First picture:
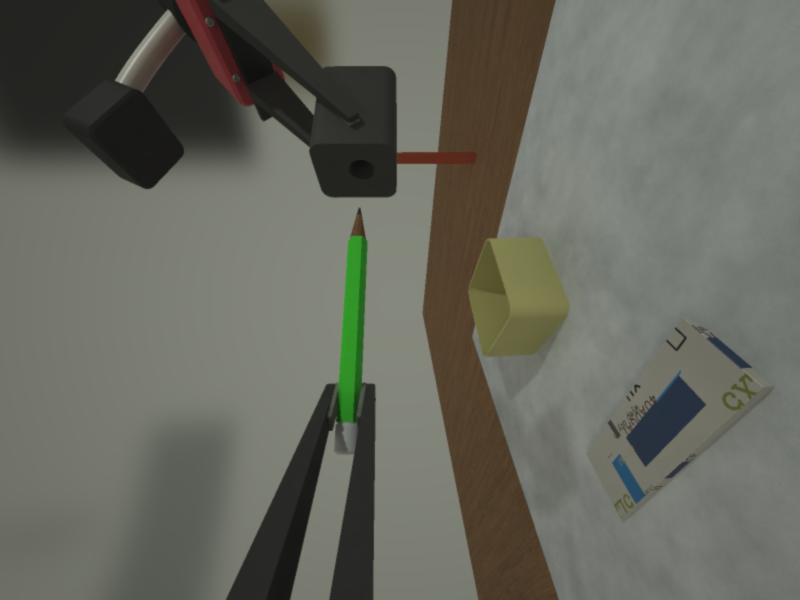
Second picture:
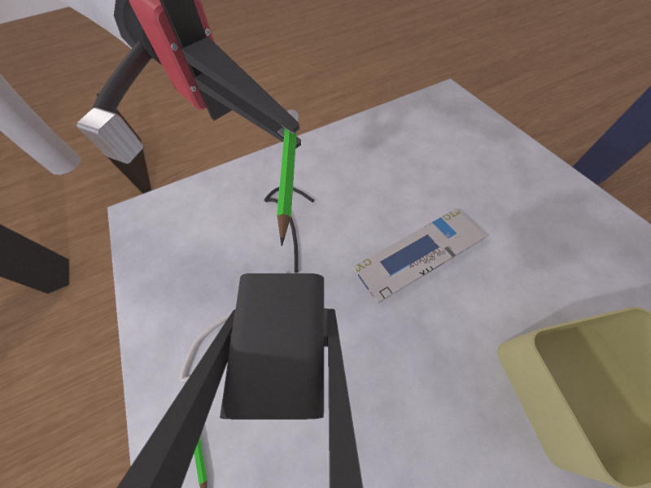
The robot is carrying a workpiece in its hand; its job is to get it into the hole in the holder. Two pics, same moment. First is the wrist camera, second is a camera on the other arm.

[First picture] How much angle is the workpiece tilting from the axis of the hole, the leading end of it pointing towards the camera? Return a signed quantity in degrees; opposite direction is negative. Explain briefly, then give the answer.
If it were straight, the workpiece would be seen about 53° from end-on
It's seen about 53° from end-on
Its rear end leans 53 - 53 = 0°
=> 0
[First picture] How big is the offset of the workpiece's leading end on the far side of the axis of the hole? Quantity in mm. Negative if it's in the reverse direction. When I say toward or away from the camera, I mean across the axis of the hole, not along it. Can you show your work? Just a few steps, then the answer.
The first picture: leading end at [359, 207], hole at [361, 170]
The second picture: leading end at [281, 245], hole at [282, 289]
Let g be the gap along the axis, d the offset away from the first picture's camera, and s the offset to the right in the first picture
s ≈ -0.1 mm
In the first picture it looks 17.3 mm out along the axis: 0.73 g + 0.68 d = 17.3
In the second picture it looks -2.2 mm across the axis (right is positive): 0.95 d + 0.3 s = -2.2
Solving: g = 25.8 mm, d = -2.3 mm
=> -2.3
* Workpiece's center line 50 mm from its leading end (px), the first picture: [354, 303]
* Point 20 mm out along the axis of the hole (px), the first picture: [360, 201]
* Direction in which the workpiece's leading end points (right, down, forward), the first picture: [0.00, -0.93, 0.37]
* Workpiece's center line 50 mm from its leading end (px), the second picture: [287, 176]
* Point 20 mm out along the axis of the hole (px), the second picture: [284, 254]
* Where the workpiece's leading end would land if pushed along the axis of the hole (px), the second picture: [278, 289]
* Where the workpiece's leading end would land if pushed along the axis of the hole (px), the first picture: [361, 166]
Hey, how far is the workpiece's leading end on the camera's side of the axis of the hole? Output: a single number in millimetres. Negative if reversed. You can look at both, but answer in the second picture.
-0.6
